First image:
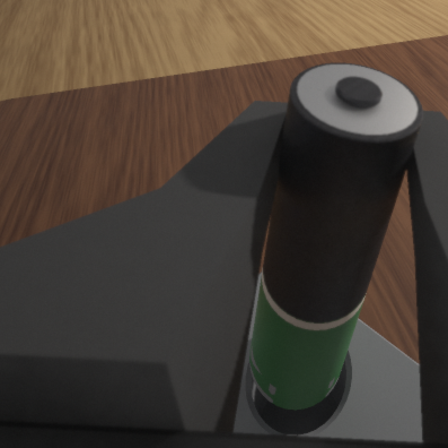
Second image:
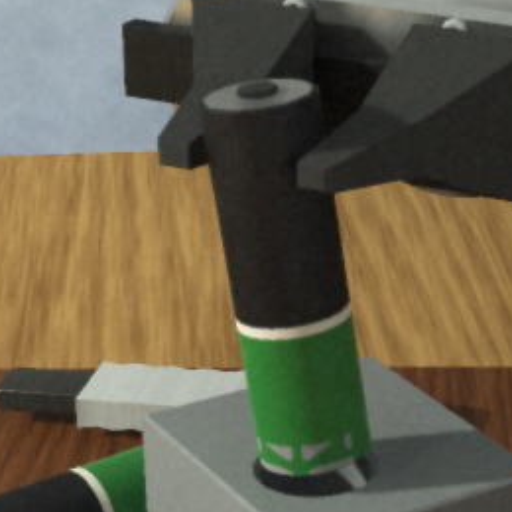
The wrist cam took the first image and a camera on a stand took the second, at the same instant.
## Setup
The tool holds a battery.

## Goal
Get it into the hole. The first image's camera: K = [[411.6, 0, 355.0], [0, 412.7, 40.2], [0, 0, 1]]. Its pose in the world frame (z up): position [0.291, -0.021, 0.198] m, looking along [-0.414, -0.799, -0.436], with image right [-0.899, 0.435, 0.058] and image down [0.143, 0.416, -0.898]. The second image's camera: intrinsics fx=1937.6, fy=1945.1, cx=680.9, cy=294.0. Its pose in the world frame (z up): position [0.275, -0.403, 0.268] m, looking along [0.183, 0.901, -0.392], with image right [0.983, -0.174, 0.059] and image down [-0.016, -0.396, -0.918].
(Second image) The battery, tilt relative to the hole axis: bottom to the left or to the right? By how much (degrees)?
right, 7.4°
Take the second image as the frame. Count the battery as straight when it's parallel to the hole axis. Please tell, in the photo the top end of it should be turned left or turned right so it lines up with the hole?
right
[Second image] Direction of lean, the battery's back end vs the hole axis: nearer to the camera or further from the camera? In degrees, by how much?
further, 2.9°
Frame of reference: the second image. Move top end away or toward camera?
toward
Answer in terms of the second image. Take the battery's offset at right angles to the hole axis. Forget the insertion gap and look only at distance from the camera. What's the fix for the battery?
Move it away from the camera.
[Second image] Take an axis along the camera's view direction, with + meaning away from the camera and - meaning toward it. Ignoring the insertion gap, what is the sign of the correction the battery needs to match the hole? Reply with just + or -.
+
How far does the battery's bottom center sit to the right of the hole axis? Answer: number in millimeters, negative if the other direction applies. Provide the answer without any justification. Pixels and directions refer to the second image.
0
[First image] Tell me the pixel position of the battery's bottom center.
(297, 353)
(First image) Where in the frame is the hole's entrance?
(299, 371)
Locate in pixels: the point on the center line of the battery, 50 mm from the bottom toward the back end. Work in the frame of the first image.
(335, 190)
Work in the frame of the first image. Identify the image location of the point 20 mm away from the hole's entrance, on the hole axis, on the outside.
(299, 318)
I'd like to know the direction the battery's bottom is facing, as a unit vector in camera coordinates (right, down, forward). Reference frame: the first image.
[-0.19, 0.89, 0.42]
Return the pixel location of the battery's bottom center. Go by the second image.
(316, 451)
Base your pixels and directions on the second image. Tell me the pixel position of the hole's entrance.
(316, 466)
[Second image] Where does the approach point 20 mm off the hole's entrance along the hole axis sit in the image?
(314, 371)
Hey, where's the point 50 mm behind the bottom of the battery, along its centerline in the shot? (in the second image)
(275, 201)
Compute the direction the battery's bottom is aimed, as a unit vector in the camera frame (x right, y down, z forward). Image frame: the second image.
[0.08, 0.93, 0.37]
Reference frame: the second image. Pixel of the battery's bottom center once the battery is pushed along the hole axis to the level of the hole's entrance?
(316, 470)
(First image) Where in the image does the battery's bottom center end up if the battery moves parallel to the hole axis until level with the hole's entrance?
(297, 363)
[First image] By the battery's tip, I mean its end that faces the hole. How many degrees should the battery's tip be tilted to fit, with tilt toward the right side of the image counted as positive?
7.9°
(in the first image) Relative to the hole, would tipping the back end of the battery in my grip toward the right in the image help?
No
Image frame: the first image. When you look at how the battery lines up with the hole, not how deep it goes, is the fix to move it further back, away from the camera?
No
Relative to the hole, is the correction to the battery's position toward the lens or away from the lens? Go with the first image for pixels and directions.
Toward the lens
